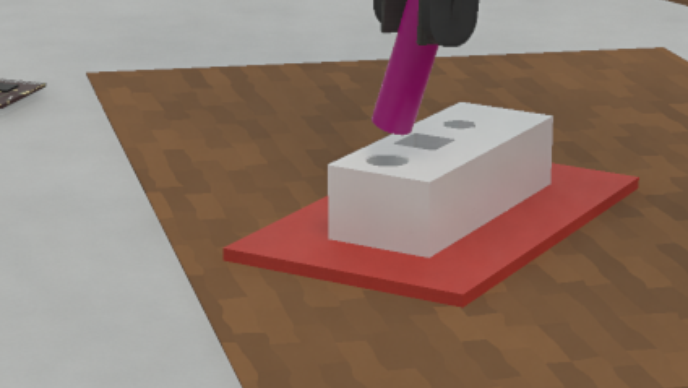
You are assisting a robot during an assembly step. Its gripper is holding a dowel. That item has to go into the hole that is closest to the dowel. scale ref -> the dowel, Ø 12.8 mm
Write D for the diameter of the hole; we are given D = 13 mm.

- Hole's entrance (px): (387, 160)
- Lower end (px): (391, 124)
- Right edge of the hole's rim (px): (408, 160)
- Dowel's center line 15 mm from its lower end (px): (405, 80)
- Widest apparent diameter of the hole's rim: 43 px
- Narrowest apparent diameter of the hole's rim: 12 px
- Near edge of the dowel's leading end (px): (390, 133)
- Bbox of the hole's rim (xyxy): [365, 154, 408, 166]
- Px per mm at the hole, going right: 3.3
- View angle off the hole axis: 73.9°
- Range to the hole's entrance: 56.8 cm
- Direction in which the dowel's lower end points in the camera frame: [-0.32, 0.78, 0.54]
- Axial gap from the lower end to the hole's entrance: 10.1 mm
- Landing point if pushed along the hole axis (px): (392, 156)
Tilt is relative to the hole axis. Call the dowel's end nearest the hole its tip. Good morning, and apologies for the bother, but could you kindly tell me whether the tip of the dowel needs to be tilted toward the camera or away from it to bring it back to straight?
Toward
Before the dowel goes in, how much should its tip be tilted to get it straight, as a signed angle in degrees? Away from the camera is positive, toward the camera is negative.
-10.6°
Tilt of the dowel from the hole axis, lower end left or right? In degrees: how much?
Left, 15.9°
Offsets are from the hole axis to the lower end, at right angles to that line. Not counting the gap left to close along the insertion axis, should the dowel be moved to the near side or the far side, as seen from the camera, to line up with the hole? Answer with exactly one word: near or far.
near
